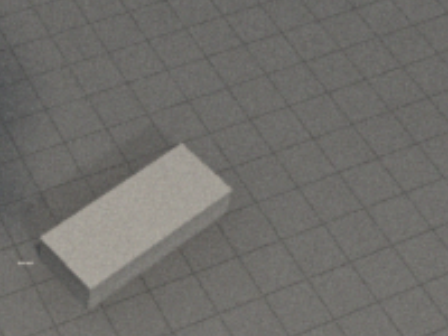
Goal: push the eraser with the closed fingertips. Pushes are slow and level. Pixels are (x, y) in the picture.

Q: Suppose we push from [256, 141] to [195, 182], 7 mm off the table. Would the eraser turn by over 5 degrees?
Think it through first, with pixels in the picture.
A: In the picture, it goes mostly left.
The center of mass is at [136, 224].
The push's line passes through the center of mass.
Pushing left, through the center of mass, slides it with almost no turn.
Answer: No.
